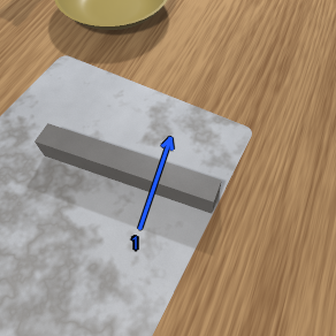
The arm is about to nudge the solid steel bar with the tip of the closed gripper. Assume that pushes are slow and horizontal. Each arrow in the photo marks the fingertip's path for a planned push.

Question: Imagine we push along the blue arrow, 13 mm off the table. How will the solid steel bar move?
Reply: It slides, and turns counterclockwise by about 40° (seen from above).
